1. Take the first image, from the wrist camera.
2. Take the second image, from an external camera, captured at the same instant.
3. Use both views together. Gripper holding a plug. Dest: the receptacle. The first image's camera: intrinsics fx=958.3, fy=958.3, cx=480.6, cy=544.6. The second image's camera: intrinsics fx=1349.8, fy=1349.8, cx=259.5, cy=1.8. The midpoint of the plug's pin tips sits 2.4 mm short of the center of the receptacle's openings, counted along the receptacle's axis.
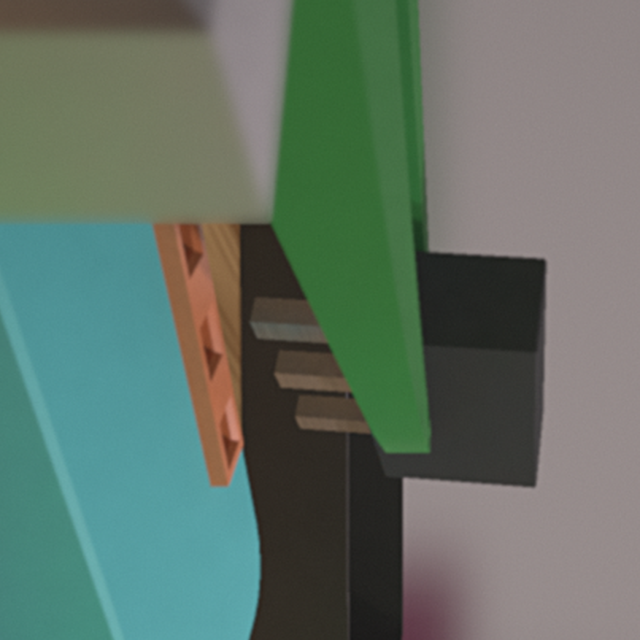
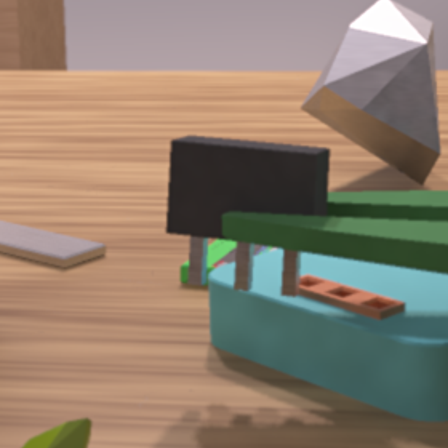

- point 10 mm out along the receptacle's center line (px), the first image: (301, 342)
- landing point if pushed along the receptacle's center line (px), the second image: (243, 298)
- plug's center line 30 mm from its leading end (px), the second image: (249, 167)
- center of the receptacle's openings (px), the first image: (211, 342)

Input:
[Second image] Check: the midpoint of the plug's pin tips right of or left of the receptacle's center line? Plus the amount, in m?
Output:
left, 0.025 m

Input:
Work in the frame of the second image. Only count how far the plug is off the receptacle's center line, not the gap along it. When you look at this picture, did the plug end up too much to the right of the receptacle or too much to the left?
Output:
left
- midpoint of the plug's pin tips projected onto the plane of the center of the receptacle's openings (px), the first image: (262, 368)
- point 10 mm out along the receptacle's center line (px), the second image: (341, 252)

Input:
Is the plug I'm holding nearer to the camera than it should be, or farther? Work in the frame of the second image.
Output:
It's nearer than it should be.

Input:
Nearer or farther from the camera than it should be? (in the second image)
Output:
nearer

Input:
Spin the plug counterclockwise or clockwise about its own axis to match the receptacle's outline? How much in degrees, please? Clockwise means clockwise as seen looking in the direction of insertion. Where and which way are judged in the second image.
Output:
clockwise, 29.5°

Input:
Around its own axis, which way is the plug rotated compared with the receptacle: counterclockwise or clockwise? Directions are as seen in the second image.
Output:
counterclockwise

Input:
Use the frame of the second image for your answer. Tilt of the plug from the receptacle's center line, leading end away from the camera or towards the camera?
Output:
towards
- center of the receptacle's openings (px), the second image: (342, 292)

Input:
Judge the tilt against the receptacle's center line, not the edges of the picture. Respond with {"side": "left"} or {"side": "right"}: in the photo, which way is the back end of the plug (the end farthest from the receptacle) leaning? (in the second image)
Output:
{"side": "right"}

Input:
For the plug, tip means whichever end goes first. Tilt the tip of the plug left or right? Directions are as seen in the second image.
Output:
Right
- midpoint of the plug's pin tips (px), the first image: (280, 368)
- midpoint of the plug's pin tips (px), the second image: (242, 289)
